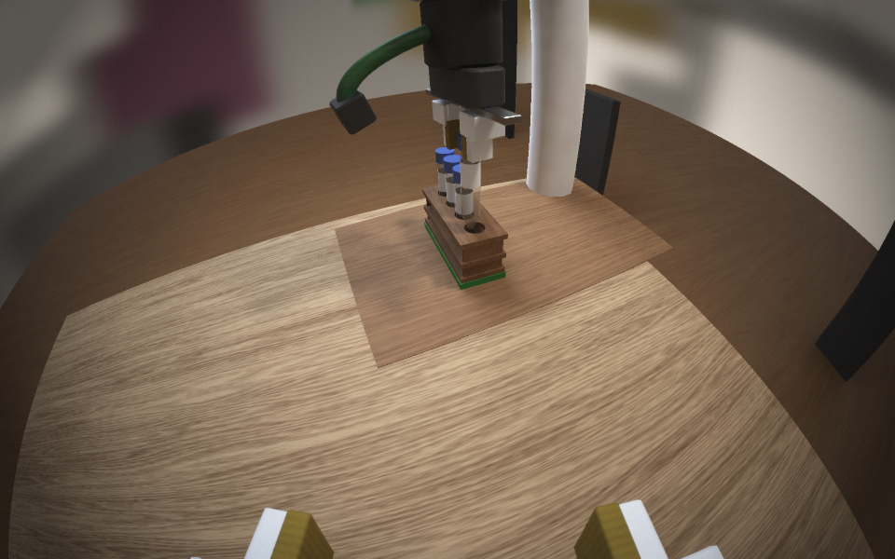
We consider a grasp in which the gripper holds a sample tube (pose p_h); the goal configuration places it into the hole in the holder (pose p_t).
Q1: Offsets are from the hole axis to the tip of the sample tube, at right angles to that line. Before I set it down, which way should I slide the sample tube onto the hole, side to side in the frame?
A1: Right
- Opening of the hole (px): x=474, y=227
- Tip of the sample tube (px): x=470, y=227
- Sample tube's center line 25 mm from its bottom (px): x=470, y=206
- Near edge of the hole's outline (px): x=474, y=233
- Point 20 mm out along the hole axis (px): x=474, y=210
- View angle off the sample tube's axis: 56 degrees
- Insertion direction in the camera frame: [0.04, 0.74, 0.67]
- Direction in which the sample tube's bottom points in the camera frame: [0.04, 0.74, 0.67]
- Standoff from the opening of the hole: 2 mm
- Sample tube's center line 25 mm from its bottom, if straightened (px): x=470, y=206
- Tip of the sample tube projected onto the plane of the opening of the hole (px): x=470, y=229
